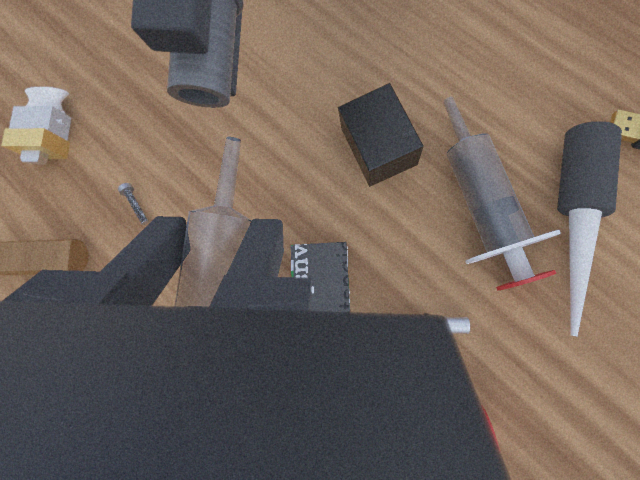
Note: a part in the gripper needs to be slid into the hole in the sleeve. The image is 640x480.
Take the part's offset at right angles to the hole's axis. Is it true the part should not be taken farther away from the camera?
Yes

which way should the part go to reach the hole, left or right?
left

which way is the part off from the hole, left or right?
right

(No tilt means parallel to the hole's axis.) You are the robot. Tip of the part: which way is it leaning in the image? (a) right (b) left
a

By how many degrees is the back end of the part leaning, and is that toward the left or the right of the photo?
4.2°, toward the left.
